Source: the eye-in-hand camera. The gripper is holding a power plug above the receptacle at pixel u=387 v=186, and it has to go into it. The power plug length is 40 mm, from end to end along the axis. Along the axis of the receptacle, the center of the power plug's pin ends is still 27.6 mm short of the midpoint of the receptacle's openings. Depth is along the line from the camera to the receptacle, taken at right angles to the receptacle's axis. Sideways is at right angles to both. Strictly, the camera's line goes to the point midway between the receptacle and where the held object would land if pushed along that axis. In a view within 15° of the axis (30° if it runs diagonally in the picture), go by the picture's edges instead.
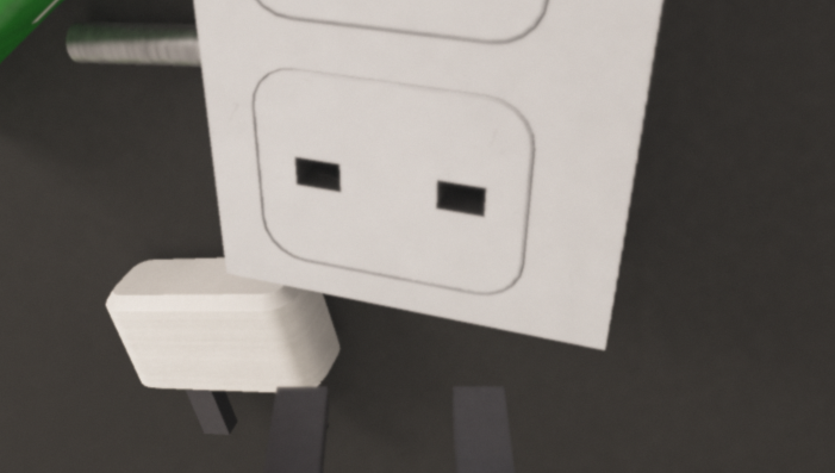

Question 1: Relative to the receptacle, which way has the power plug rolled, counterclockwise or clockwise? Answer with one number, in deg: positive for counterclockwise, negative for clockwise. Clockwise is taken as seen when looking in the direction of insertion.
0
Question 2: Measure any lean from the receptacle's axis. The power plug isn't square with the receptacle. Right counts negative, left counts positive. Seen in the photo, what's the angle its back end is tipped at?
-17°
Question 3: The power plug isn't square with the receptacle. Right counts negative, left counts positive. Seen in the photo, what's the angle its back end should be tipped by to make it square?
17°
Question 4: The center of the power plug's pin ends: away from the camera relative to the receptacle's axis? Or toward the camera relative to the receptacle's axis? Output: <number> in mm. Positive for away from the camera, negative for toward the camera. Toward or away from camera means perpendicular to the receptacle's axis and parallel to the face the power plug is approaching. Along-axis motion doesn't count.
9
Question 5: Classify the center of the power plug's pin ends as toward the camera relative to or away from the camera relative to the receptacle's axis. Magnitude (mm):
away, 9 mm
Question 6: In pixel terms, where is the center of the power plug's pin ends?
x=390, y=395
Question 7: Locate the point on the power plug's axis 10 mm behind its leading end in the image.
x=389, y=459
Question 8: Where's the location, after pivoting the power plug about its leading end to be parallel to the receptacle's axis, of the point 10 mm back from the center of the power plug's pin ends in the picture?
x=364, y=453
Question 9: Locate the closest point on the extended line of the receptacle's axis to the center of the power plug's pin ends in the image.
x=317, y=299
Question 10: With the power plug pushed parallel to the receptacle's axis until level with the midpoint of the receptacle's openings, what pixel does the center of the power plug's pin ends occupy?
x=446, y=269
